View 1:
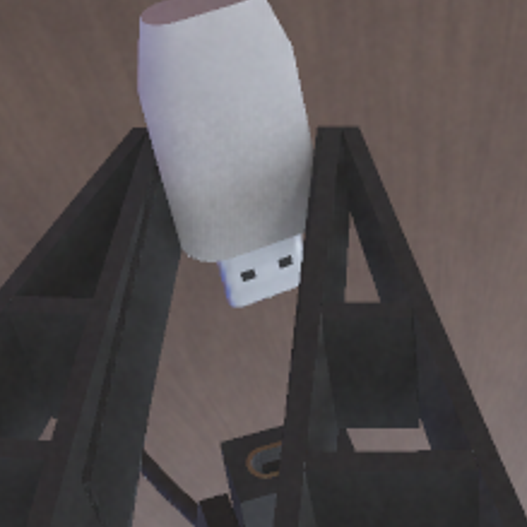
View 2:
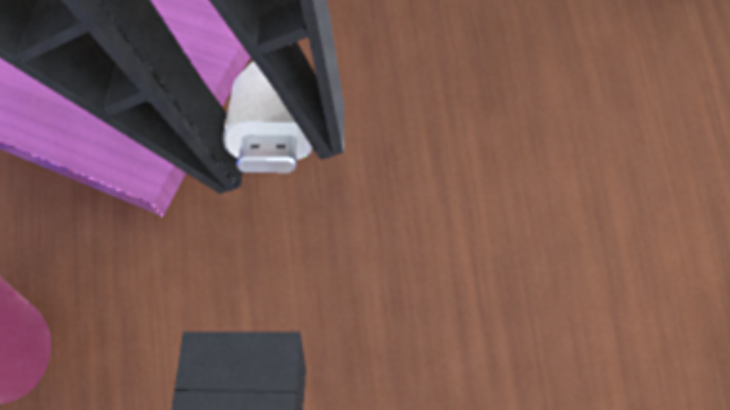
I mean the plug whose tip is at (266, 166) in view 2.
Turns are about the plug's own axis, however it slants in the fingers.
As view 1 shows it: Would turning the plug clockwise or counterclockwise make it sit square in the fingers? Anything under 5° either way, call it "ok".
clockwise

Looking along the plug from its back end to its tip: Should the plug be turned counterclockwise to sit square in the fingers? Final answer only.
no

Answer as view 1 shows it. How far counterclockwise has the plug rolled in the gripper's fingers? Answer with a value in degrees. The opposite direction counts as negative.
26

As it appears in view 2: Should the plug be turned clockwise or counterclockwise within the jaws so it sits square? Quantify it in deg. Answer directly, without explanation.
26° counterclockwise
